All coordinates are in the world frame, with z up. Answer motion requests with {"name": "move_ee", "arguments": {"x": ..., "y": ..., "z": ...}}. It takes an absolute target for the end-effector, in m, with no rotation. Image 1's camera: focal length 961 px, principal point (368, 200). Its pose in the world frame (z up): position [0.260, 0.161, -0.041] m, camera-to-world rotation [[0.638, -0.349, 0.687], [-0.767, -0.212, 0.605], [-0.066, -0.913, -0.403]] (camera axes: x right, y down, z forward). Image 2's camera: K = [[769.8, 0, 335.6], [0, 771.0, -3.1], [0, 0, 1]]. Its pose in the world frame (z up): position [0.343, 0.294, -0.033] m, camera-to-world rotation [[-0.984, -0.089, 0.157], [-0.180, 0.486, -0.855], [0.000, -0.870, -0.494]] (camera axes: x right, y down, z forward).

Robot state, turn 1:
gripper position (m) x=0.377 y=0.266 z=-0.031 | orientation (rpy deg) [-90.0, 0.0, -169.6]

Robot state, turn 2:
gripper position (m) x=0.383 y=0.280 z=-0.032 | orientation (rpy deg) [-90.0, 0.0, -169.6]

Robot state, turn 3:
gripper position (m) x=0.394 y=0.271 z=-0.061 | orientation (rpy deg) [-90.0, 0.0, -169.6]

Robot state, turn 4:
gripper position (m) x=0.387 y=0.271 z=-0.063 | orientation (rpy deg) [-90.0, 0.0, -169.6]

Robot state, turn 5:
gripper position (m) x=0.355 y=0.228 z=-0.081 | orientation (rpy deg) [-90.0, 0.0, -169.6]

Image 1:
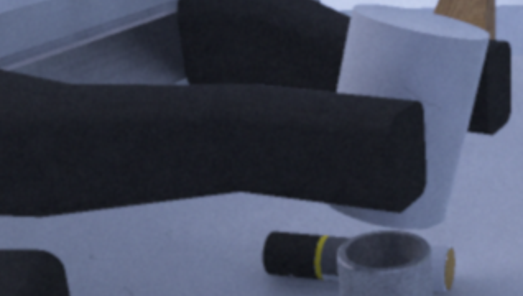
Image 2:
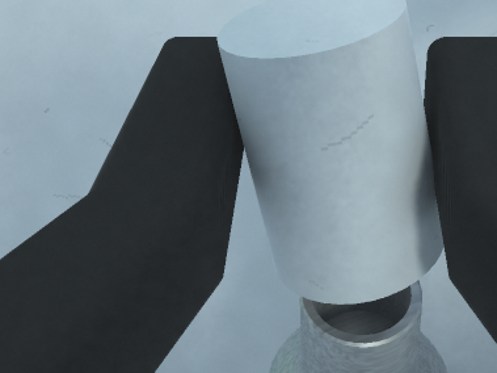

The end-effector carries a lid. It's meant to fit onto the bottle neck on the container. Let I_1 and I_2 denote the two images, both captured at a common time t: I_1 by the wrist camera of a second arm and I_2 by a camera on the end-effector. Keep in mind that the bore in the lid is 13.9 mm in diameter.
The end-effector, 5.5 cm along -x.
{"name": "move_ee", "arguments": {"x": 0.300, "y": 0.228, "z": -0.081}}
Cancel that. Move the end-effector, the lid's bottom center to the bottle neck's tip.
{"name": "move_ee", "arguments": {"x": 0.355, "y": 0.228, "z": -0.088}}
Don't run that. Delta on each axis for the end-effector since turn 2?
x=-0.028 y=-0.052 z=-0.049
